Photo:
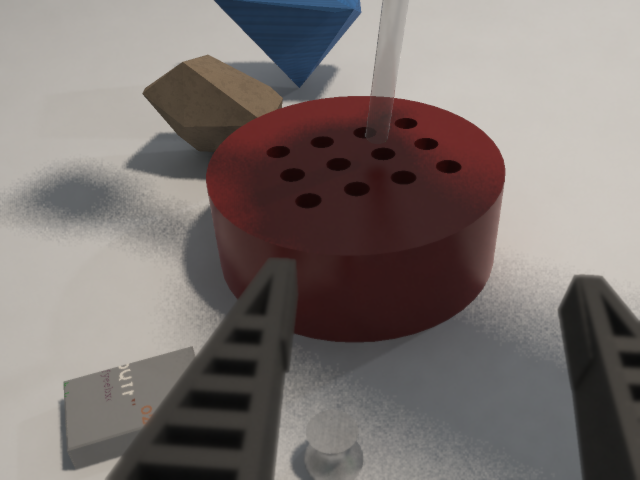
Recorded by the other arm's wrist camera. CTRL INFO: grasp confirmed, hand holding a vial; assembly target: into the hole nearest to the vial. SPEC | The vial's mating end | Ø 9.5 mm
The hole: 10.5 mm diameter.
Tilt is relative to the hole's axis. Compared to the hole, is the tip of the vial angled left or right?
Left.
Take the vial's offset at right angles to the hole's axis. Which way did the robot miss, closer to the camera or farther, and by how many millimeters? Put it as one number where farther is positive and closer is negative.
-1.6 mm
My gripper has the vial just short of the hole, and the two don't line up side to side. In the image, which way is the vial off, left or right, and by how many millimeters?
Left, 2.9 mm
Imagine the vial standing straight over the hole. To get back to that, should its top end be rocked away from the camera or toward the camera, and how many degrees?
Away from the camera, 5 degrees.
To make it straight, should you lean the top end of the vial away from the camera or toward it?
away
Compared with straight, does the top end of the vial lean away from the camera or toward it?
toward
